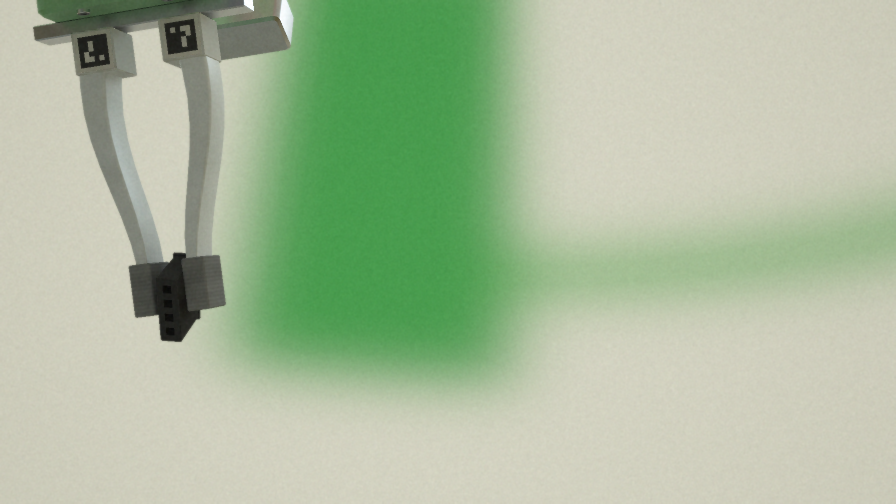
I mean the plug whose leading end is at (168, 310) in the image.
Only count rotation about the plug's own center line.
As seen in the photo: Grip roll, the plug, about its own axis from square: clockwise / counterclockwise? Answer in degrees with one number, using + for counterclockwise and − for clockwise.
-12
